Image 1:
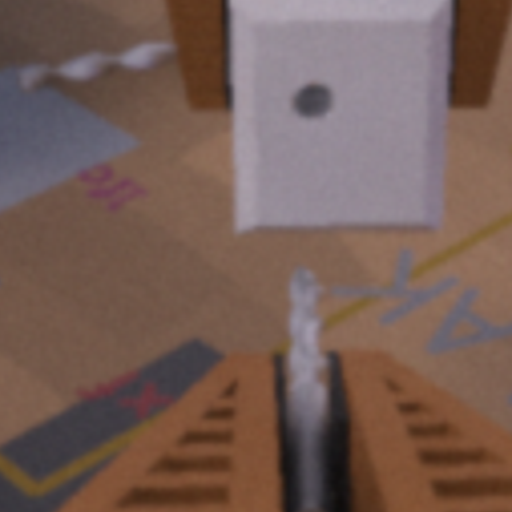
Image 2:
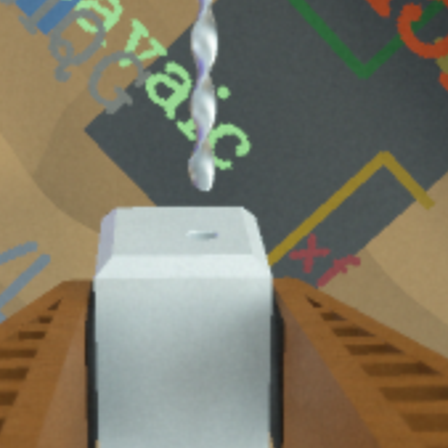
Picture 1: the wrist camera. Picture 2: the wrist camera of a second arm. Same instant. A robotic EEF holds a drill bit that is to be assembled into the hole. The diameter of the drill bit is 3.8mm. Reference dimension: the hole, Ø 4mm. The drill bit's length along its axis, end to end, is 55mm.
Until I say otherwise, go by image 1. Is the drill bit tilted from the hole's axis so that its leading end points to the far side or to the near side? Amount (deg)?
11° to the far side
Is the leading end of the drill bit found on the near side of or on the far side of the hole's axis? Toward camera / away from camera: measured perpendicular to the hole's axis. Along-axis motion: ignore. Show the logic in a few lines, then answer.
Image 1: leading end at [307, 281], hole at [313, 102]
Image 2: leading end at [201, 186], hole at [202, 234]
Let g be the gap along the axis, d the offset away from image 1's camera, and s the offset to the right in image 1
s ≈ -1.2 mm
In image 1 it looks 18.6 mm out along the axis: 0.46 g + 0.89 d + 0.01 s = 18.6
In image 2 it looks 7.0 mm out along the axis: 0.96 g + 0.28 d - 0.02 s = 7.0
Solving: g = 1.4 mm, d = 20.2 mm
=> far side
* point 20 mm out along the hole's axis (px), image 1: [317, 203]
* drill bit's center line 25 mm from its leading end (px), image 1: [309, 376]
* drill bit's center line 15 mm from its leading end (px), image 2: [203, 87]
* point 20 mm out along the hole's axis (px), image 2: [202, 80]
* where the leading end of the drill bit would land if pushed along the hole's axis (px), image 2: [201, 195]
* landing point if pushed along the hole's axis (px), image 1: [307, 274]
